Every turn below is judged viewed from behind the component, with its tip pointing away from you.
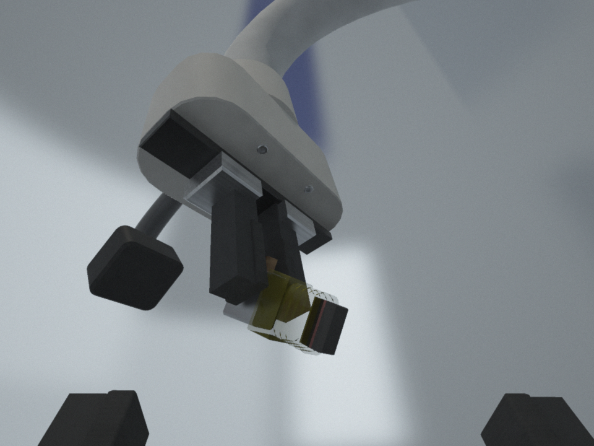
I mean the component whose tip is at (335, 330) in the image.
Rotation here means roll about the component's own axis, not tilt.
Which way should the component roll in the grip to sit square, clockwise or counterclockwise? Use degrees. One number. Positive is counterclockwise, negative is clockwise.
4.7
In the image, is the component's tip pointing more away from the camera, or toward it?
toward
